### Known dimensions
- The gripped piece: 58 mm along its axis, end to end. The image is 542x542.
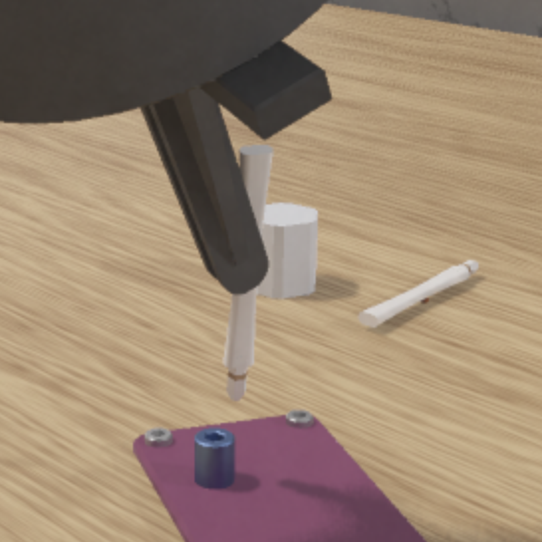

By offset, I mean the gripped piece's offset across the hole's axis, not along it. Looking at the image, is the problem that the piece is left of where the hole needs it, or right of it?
It's right of it.
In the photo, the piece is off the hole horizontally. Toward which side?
The right side
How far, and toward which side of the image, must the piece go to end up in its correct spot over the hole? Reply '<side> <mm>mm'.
left 4mm
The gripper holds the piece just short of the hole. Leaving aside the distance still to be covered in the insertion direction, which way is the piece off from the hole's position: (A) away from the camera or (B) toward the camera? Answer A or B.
A
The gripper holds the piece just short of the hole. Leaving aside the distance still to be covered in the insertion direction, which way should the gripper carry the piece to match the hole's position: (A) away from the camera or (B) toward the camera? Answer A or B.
B
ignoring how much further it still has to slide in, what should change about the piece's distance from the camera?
make it closer
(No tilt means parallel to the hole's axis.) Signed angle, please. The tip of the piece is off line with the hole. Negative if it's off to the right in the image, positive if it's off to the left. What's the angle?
3°
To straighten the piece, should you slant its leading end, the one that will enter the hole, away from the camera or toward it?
toward
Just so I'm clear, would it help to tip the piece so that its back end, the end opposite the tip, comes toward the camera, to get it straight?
No
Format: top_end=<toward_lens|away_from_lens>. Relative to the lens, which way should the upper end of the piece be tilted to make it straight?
top_end=away_from_lens
